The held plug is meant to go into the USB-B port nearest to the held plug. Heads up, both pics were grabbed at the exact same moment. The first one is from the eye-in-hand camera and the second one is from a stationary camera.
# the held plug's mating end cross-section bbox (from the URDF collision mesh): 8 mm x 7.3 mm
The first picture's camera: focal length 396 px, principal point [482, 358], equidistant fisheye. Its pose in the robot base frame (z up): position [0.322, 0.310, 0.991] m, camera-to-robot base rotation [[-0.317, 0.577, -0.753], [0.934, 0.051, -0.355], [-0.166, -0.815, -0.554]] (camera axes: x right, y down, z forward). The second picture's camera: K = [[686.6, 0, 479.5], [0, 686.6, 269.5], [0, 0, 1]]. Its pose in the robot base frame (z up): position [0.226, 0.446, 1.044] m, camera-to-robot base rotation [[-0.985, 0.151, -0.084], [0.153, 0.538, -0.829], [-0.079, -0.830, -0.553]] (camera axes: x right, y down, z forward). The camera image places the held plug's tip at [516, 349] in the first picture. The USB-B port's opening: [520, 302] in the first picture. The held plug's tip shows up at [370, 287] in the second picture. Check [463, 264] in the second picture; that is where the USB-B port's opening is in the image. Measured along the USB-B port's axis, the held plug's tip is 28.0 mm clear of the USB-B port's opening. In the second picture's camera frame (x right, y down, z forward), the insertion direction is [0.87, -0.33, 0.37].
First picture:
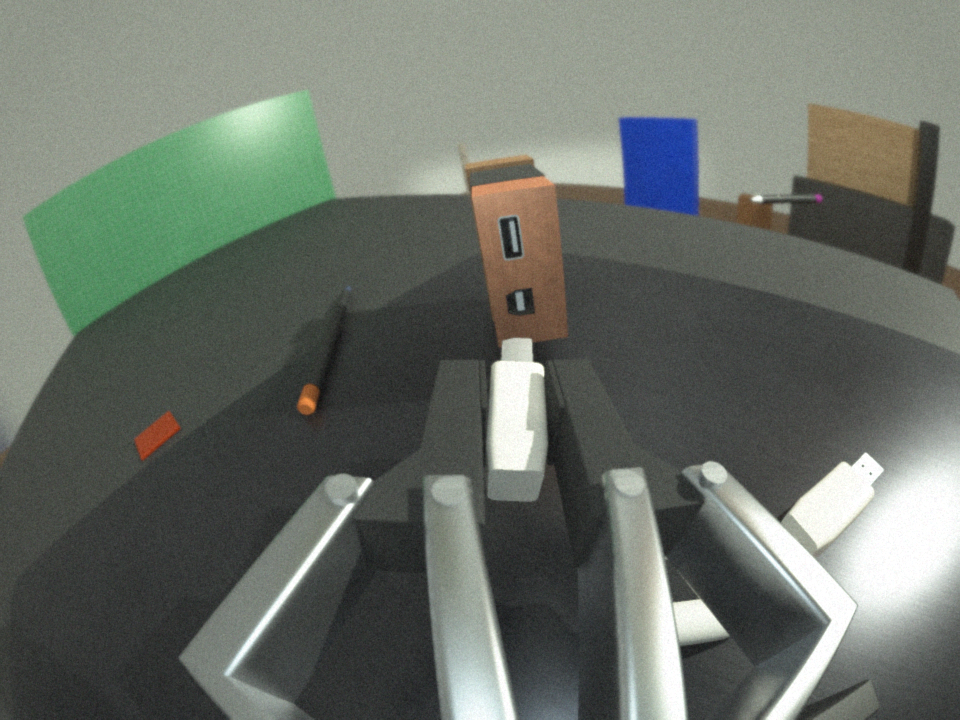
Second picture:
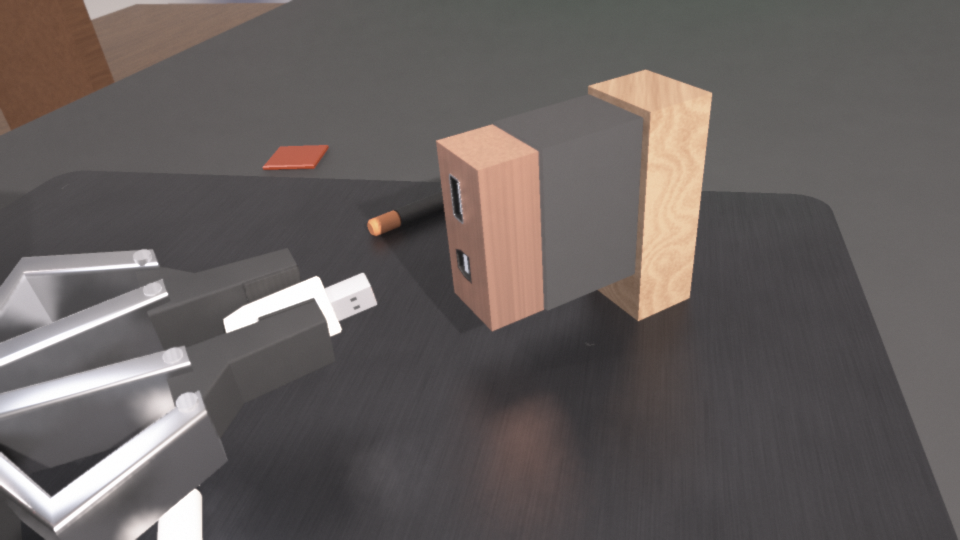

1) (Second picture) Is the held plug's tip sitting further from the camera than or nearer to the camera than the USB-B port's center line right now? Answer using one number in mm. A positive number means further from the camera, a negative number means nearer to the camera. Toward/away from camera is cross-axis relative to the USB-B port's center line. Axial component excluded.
2.8
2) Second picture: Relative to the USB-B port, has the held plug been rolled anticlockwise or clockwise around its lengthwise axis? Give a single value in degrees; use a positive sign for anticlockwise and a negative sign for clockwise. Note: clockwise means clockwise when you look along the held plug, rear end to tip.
-10
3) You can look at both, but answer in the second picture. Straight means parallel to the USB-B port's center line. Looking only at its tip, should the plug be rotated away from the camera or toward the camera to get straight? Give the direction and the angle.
Away from the camera, 10°
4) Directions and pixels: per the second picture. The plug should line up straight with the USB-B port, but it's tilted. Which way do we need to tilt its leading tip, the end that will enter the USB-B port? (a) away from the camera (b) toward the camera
a
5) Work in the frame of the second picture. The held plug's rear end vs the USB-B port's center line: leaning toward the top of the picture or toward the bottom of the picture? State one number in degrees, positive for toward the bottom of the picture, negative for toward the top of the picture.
3
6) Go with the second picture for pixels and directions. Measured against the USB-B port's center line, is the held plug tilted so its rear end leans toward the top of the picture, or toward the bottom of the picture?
Down
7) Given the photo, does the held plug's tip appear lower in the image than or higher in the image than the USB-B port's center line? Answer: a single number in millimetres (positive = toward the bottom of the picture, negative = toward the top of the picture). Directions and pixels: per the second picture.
-3.2
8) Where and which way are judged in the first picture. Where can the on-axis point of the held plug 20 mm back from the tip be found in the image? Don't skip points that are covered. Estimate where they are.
[515, 409]
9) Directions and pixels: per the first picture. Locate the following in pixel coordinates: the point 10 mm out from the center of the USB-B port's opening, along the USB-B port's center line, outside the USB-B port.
[524, 317]
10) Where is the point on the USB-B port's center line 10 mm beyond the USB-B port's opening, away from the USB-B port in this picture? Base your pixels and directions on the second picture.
[433, 275]
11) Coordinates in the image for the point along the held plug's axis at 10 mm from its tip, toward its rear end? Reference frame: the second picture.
[337, 300]
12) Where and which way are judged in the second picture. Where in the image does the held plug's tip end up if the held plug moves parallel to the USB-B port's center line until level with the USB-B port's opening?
[456, 255]
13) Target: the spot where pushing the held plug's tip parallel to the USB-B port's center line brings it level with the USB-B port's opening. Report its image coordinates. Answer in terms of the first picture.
[507, 301]
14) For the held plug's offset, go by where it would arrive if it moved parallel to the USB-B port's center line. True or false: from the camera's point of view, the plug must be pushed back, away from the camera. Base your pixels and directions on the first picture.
True
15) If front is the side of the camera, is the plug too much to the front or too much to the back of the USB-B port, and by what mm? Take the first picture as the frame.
Too much to the front, 1.2 mm.
